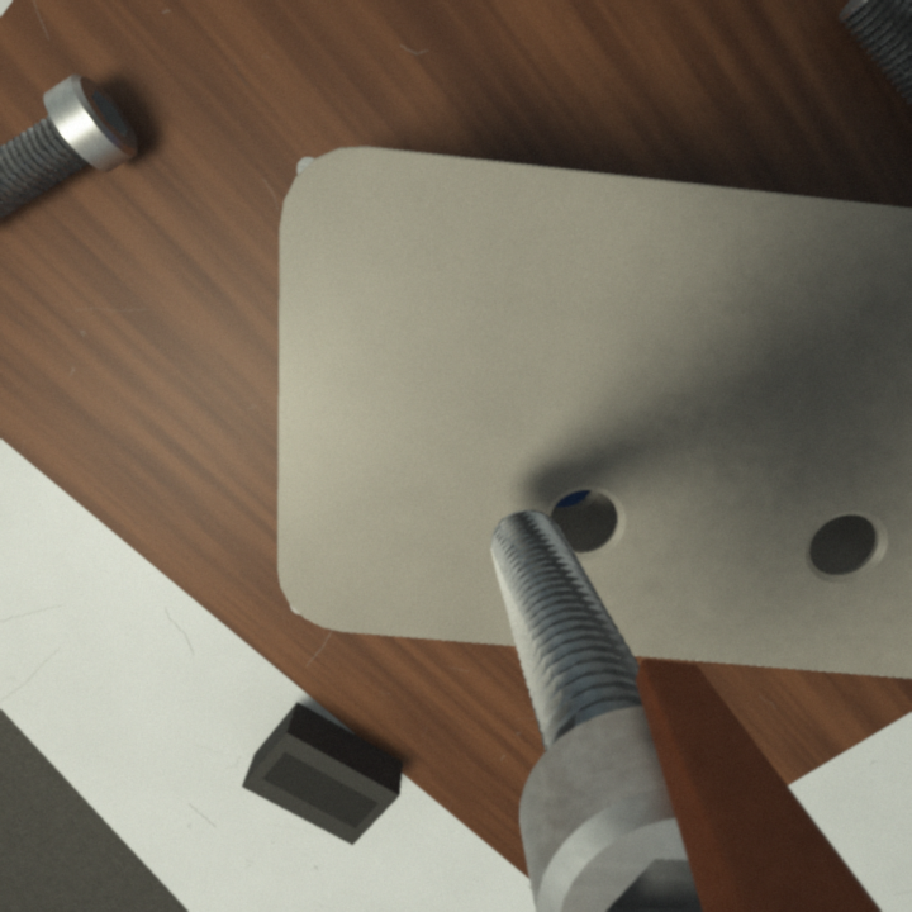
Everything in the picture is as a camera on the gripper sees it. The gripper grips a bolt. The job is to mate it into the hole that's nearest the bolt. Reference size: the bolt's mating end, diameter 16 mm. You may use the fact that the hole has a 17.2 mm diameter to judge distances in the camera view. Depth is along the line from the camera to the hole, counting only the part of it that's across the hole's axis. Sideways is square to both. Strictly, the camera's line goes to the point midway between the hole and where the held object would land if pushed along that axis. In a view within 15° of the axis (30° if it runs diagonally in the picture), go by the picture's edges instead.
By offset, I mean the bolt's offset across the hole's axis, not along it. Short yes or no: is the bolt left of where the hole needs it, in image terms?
Yes
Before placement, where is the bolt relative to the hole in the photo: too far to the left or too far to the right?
It's too far to the left.
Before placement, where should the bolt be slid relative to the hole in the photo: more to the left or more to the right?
It should be slid more to the right.
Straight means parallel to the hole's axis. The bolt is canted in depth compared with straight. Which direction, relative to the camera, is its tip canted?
Away from the camera
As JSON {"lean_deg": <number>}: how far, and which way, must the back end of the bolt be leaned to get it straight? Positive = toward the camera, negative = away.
{"lean_deg": -3}
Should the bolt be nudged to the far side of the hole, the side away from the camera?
Yes
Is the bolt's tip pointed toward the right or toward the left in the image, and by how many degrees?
Toward the left, 4°
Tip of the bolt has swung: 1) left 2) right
1
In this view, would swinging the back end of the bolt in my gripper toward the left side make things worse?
No
